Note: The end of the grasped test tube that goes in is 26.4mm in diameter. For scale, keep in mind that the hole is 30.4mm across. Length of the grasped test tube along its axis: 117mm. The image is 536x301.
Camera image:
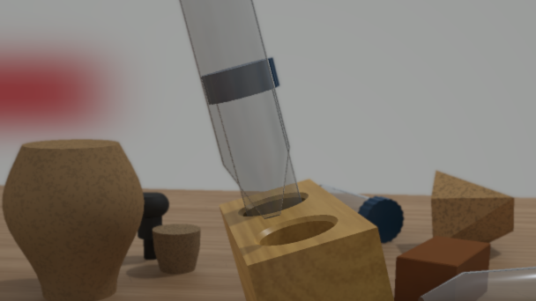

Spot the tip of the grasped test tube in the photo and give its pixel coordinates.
(272, 216)
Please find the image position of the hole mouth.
(295, 229)
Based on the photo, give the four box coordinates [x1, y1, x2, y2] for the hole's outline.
[258, 216, 333, 243]
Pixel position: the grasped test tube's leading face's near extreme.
(272, 217)
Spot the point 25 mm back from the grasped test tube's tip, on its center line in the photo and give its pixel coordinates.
(255, 152)
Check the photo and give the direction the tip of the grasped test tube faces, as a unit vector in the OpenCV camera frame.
[0.25, 0.96, 0.09]
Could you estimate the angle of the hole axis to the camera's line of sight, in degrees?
75
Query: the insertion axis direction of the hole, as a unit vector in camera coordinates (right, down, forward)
[0.25, 0.93, 0.26]
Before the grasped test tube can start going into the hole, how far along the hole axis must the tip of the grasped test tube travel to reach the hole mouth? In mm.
9.1 mm
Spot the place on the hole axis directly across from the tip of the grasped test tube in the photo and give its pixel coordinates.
(289, 208)
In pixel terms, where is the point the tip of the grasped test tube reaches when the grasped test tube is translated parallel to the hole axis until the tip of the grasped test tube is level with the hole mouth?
(278, 238)
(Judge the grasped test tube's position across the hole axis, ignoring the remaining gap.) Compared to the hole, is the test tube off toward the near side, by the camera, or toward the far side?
Toward the near side, 6.6 mm.
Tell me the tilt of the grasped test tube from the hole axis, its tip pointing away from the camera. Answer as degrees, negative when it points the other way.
-10
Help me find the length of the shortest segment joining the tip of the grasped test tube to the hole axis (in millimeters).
9.9
